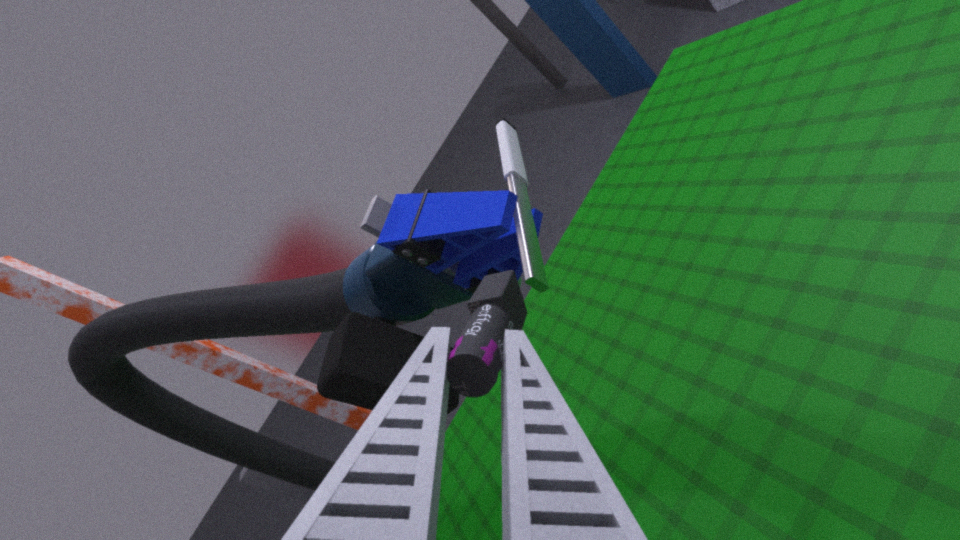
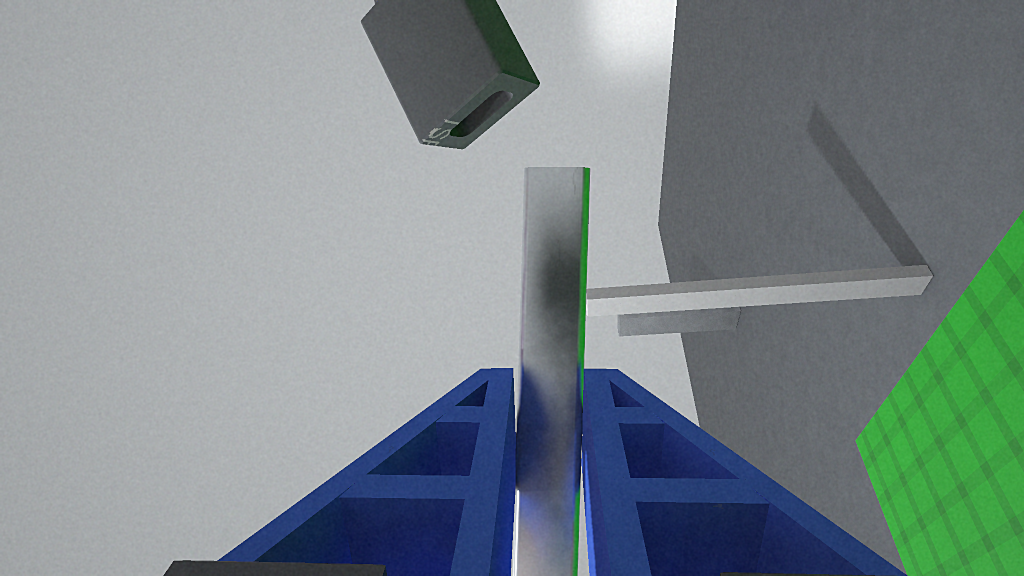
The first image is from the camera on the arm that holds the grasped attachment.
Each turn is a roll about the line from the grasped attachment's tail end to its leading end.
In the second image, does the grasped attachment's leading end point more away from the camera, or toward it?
Toward
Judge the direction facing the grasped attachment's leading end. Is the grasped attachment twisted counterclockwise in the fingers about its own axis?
No
